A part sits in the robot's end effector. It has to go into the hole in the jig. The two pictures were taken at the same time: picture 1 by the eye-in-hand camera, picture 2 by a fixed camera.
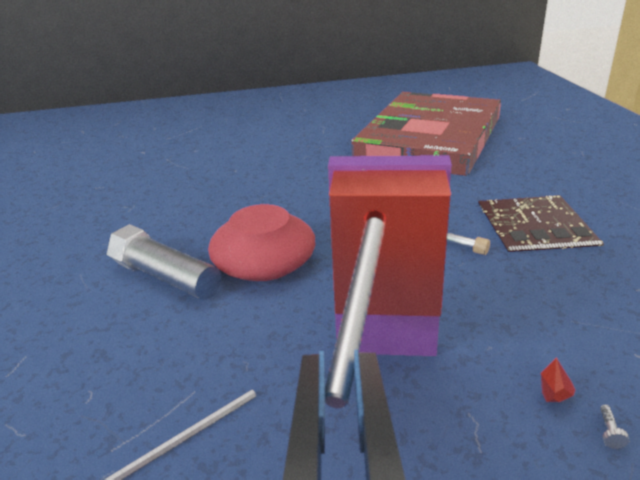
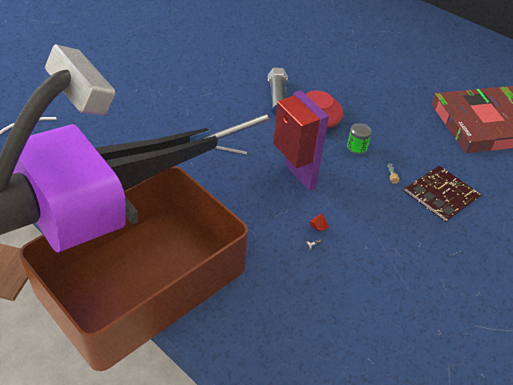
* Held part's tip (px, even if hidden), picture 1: [375, 224]
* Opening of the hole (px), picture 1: [375, 219]
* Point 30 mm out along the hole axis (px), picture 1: [373, 261]
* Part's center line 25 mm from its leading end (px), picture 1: [364, 274]
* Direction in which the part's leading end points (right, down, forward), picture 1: [0.21, -0.65, 0.73]
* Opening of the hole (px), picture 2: [285, 118]
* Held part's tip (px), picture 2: [267, 117]
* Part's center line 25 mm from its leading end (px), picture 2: [245, 125]
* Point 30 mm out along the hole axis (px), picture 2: [261, 127]
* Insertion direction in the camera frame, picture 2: [0.85, -0.34, 0.40]
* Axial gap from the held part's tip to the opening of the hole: 0.024 m
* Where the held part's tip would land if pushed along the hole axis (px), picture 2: [286, 110]
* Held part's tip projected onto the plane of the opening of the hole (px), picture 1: [376, 194]
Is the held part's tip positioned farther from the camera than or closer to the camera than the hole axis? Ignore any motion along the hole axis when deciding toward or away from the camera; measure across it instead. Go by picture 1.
Closer
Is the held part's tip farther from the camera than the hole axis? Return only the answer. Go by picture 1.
No
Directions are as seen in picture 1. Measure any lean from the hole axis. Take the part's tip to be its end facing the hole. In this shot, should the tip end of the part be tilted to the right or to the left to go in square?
It should be tilted to the left.
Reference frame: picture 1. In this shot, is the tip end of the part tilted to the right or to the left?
It's tilted to the right.
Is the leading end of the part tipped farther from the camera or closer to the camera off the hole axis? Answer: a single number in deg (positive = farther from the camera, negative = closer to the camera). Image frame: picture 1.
-9
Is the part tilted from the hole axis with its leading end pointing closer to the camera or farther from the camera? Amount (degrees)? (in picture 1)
9° closer
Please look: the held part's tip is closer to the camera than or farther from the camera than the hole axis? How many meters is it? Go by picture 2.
0.008 m closer
